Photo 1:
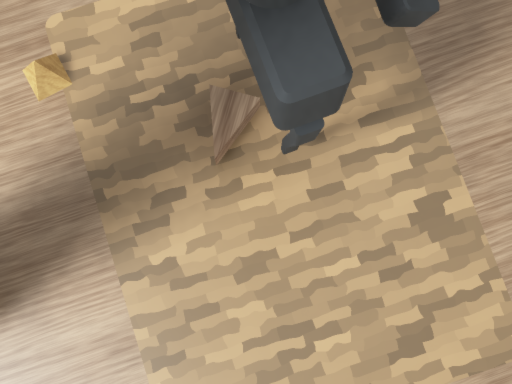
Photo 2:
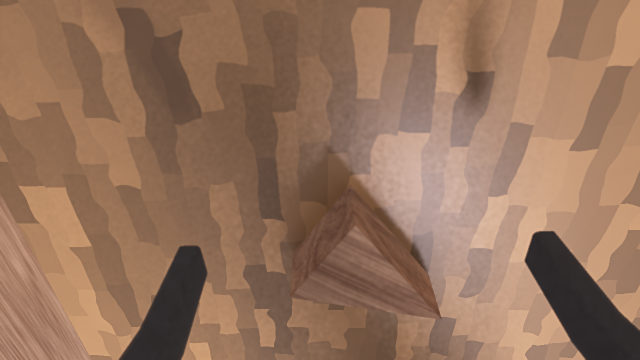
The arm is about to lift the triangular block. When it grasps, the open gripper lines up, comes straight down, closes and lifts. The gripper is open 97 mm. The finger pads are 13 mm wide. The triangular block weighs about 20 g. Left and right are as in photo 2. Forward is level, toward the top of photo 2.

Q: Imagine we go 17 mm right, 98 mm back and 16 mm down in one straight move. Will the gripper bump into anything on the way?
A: No
